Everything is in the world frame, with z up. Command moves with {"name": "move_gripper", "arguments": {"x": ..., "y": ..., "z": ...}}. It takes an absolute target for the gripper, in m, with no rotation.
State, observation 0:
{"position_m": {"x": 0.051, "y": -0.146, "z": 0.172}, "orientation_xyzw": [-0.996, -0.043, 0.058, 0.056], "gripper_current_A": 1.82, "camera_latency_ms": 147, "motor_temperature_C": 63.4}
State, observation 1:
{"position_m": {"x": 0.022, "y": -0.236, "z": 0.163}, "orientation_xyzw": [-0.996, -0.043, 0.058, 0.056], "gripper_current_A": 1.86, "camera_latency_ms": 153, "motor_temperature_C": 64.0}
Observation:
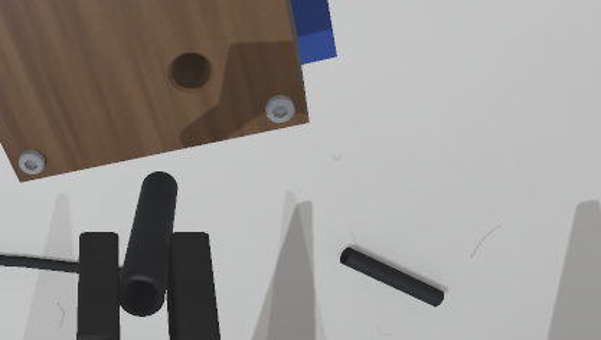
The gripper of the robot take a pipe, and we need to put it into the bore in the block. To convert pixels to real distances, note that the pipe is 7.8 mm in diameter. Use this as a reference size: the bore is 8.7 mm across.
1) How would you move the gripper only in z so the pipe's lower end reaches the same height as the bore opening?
{"name": "move_gripper", "arguments": {"x": 0.022, "y": -0.236, "z": 0.147}}

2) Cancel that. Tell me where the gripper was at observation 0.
{"x": 0.051, "y": -0.146, "z": 0.172}

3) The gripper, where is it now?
{"x": 0.022, "y": -0.236, "z": 0.163}
